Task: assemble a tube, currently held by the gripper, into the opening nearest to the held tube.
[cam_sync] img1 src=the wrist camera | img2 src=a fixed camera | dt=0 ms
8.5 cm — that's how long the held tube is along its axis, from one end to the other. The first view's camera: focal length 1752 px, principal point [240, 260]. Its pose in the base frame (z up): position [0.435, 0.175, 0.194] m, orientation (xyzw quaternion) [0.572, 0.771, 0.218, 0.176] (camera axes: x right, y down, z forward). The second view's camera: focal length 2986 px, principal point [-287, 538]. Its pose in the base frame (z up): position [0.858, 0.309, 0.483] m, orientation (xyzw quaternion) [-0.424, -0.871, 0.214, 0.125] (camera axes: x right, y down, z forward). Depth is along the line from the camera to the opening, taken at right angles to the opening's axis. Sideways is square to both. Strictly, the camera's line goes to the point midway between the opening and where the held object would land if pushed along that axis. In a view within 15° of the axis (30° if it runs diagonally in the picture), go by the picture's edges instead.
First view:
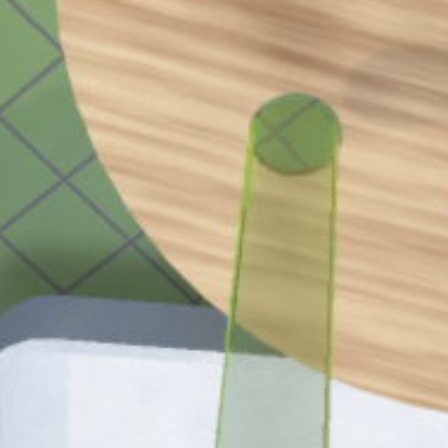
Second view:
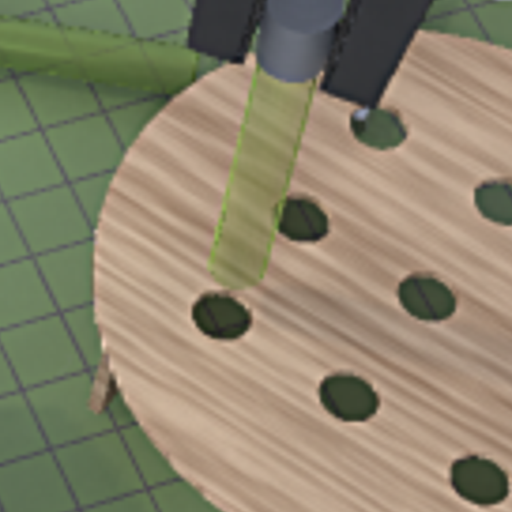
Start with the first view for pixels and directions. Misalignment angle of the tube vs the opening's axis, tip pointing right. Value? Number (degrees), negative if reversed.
+2

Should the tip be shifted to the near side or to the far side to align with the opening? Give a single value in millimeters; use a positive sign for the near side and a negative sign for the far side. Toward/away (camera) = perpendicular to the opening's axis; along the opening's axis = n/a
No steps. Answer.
-5.0

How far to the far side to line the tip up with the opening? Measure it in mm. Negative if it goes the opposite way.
+5.0

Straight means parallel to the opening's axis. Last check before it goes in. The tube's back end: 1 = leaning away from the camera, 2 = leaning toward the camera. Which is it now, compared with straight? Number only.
1

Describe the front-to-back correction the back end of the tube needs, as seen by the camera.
Leaning toward the camera
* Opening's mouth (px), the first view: [295, 135]
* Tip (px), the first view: [293, 135]
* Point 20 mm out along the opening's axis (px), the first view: [296, 217]
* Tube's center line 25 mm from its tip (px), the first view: [285, 255]
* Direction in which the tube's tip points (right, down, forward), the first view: [0.06, -0.58, 0.81]
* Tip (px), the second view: [236, 268]
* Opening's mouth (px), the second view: [222, 314]
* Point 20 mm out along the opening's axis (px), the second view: [241, 257]
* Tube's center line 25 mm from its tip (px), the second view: [254, 197]
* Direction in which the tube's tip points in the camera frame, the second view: [0.02, 0.44, 0.90]
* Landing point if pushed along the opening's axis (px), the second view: [227, 294]
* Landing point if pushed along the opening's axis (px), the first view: [293, 100]
